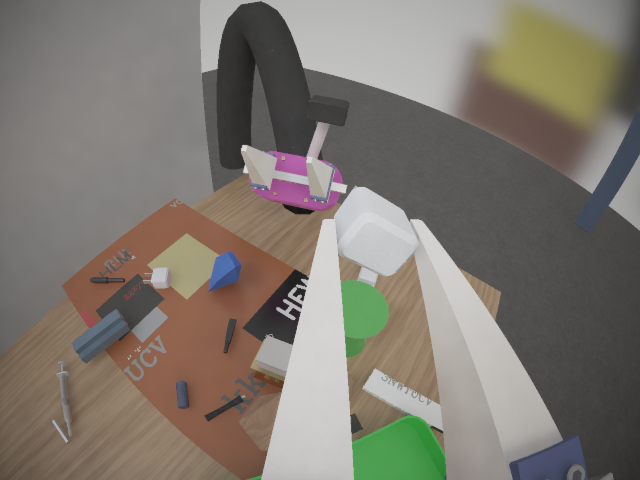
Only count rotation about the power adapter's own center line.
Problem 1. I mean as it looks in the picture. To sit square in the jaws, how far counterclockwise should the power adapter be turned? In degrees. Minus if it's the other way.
+31
